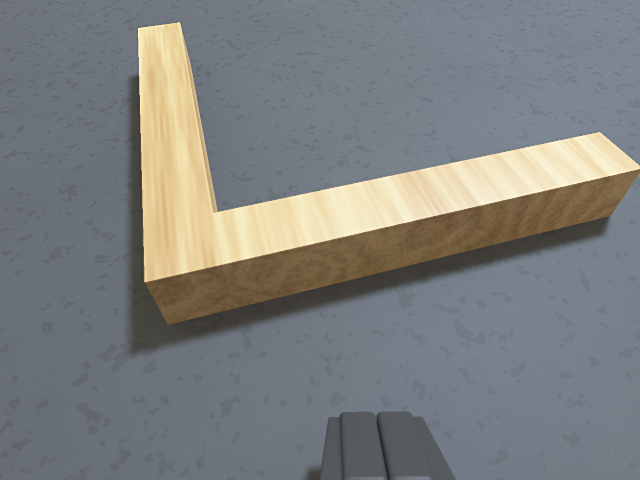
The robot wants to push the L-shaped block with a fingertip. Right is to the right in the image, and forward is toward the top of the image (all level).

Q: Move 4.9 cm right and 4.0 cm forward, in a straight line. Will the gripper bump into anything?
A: No

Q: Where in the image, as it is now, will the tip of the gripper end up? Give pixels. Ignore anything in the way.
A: (537, 287)

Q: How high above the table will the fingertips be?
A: 1.0 cm

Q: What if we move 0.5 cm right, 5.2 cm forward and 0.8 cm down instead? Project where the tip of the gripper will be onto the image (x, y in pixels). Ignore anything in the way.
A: (377, 274)
